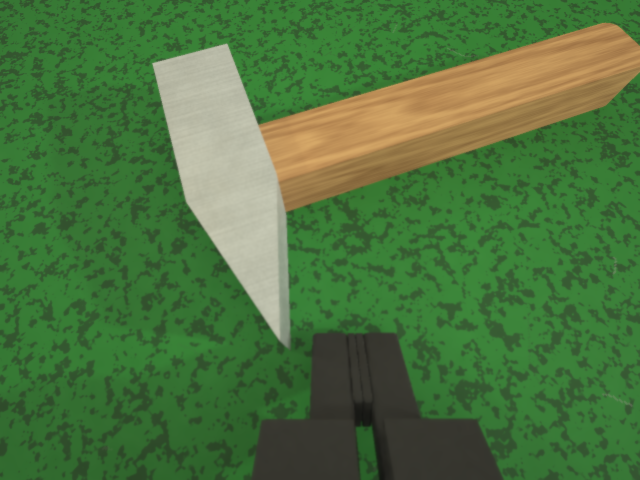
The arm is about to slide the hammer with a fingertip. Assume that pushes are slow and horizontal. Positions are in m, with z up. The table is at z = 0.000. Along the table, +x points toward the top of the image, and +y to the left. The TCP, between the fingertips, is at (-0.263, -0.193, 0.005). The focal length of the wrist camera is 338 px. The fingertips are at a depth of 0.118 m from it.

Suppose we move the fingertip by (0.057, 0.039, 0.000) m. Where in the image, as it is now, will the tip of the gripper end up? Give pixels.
(255, 202)

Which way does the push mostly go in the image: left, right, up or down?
up

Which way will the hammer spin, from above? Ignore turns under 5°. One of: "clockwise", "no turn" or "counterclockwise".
clockwise

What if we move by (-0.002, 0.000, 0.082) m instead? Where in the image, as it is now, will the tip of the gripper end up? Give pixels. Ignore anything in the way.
(410, 292)

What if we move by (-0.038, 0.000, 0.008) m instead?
(361, 479)
